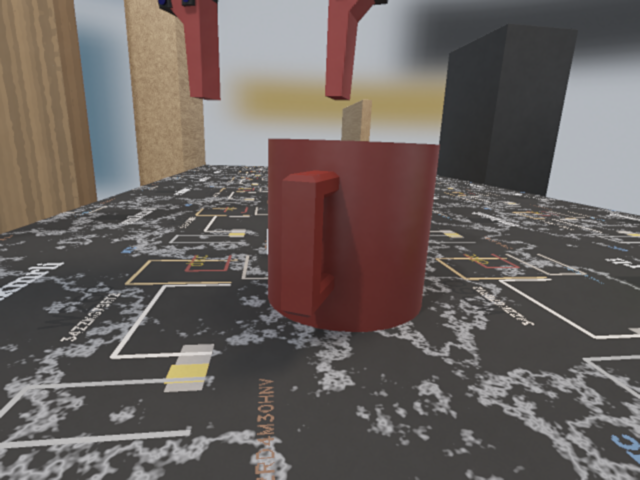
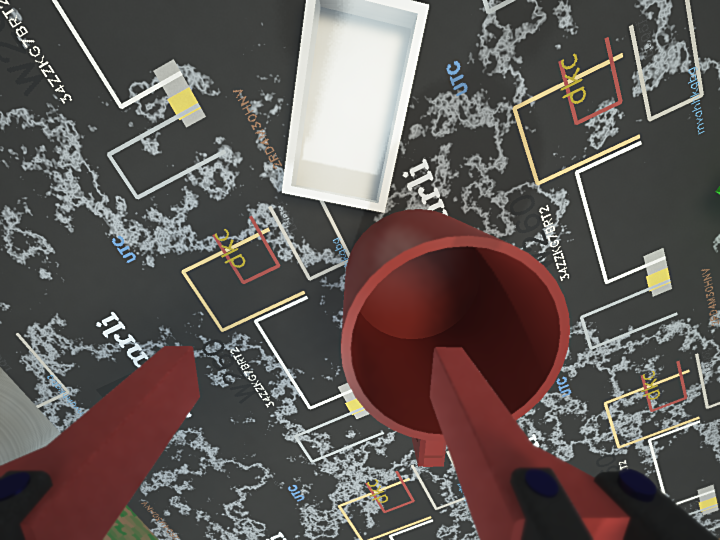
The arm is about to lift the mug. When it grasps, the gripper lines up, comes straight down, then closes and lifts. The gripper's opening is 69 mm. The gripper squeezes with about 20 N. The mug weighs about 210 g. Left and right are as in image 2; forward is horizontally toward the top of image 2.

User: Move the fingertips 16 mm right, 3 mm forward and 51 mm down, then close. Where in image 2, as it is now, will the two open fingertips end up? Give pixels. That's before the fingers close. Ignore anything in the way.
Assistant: (285, 299) and (441, 300)

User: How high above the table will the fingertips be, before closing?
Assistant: 51 mm

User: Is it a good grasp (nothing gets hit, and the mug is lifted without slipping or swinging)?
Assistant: Yes
